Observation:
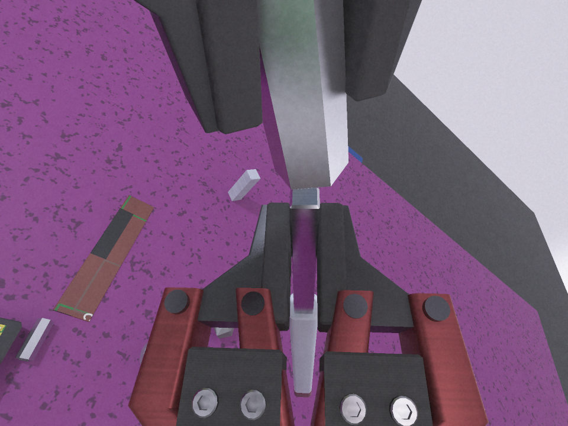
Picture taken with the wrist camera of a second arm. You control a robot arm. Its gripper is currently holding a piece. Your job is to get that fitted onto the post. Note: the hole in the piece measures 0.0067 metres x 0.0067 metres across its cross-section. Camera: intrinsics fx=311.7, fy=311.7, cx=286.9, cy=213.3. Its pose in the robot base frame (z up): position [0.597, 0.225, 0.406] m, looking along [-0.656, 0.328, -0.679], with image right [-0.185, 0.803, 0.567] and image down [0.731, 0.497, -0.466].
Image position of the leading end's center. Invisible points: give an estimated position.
[311, 167]

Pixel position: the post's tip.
[304, 196]

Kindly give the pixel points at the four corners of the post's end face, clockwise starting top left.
[292, 187], [317, 187], [317, 205], [291, 205]

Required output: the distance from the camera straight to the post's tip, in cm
6.7 cm

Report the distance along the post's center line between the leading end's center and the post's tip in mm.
11.8 mm

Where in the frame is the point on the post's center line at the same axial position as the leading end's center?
[305, 150]

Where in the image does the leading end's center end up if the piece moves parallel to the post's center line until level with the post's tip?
[309, 212]

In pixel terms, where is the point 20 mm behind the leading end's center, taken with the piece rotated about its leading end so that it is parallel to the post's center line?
[314, 44]

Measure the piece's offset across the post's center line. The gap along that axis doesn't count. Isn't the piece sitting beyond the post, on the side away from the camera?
No

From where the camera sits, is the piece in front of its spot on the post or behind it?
in front

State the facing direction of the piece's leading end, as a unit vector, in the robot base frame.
[-0.01, 0.71, -0.71]

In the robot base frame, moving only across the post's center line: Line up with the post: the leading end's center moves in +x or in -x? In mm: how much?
-x, 4.6 mm

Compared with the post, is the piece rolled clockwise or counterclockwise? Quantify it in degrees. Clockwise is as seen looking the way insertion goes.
clockwise, 1°

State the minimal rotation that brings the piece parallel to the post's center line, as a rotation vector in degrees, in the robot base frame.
[-8, -1, 0]

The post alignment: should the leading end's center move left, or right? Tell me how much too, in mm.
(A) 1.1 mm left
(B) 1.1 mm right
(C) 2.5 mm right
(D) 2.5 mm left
A

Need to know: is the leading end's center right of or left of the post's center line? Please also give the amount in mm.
right, 1.1 mm

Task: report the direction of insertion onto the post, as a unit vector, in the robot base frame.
[0.00, 0.60, -0.80]

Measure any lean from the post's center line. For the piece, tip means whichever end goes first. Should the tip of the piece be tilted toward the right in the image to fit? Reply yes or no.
no

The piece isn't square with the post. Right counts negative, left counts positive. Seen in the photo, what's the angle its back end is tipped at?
8°

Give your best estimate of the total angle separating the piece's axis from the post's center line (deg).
8°
